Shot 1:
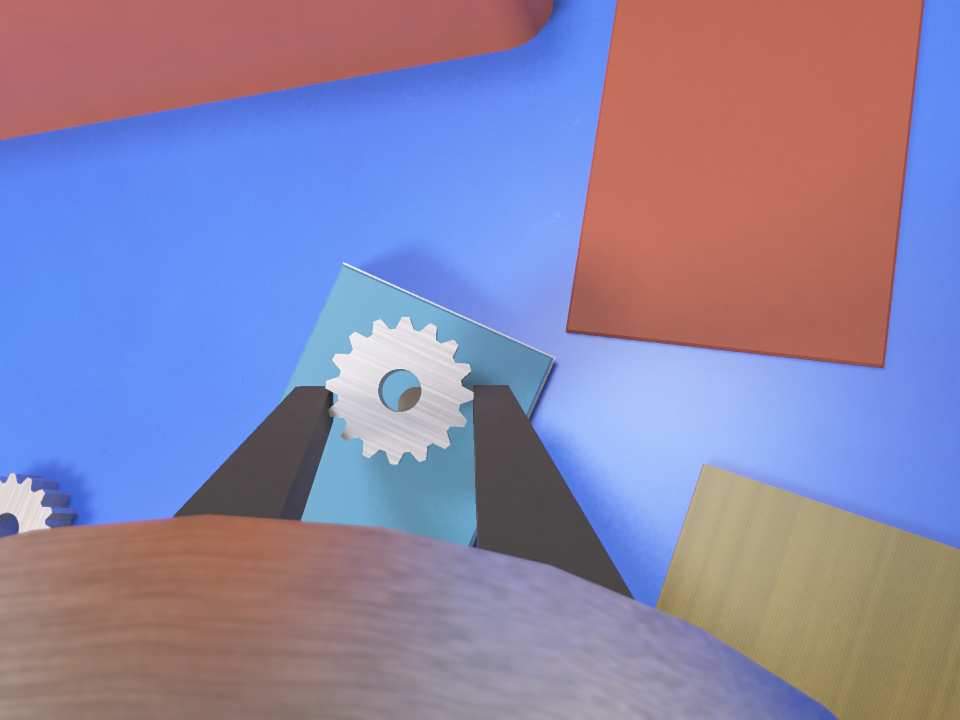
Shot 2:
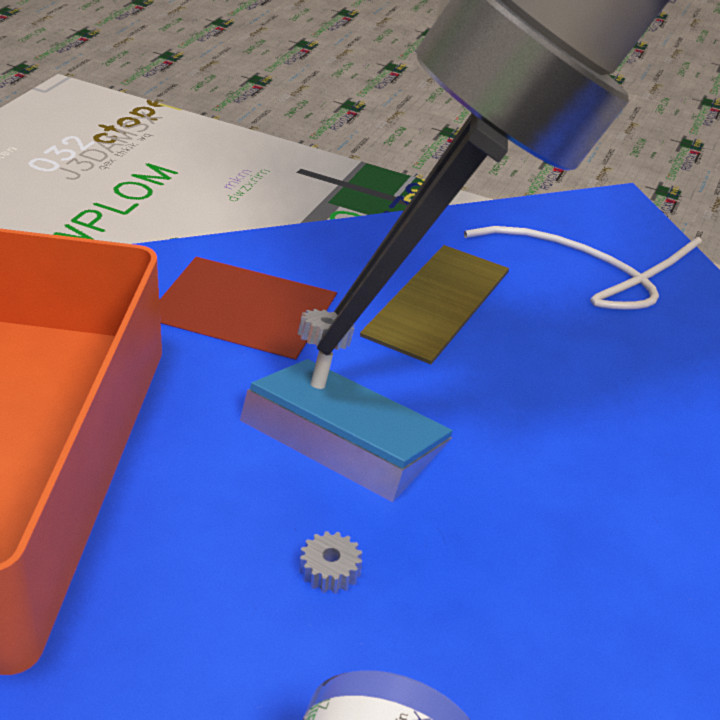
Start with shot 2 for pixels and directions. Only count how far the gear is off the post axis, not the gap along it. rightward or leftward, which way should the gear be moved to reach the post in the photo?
rightward
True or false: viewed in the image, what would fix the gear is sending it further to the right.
True
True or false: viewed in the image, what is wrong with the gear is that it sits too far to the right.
False
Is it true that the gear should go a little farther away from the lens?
Yes
